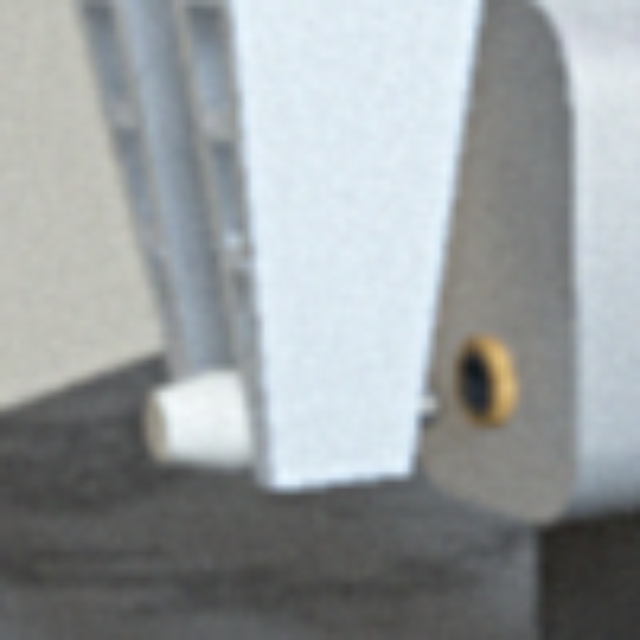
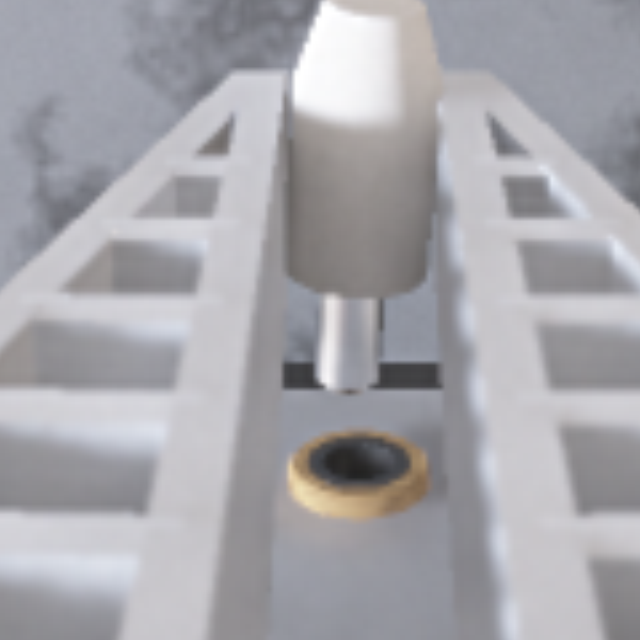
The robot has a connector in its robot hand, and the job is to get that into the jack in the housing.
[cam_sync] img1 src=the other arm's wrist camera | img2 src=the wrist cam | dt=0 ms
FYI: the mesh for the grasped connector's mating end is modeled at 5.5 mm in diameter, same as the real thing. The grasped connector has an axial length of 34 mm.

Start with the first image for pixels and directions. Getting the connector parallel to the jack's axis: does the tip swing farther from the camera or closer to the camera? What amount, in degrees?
4 degrees farther
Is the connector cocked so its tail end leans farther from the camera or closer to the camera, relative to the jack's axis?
farther
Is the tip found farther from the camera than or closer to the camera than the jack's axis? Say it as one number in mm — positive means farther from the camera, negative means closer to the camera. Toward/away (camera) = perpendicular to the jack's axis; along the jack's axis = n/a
-0.8
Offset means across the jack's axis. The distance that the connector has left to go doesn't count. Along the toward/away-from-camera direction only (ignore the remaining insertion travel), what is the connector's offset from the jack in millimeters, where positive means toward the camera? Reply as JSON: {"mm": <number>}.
{"mm": 0.8}
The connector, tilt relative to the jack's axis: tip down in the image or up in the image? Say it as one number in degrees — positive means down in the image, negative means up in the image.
+1
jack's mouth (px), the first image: [475, 384]
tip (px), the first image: [432, 404]
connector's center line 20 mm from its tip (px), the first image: [276, 417]
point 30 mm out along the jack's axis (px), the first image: [251, 405]
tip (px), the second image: [345, 382]
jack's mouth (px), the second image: [359, 461]
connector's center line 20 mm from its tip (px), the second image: [362, 166]
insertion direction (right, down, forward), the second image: [0.00, 0.95, 0.30]
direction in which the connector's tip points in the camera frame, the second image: [-0.07, 0.95, 0.30]
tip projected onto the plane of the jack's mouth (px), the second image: [345, 451]
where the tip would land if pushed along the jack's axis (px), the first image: [481, 399]
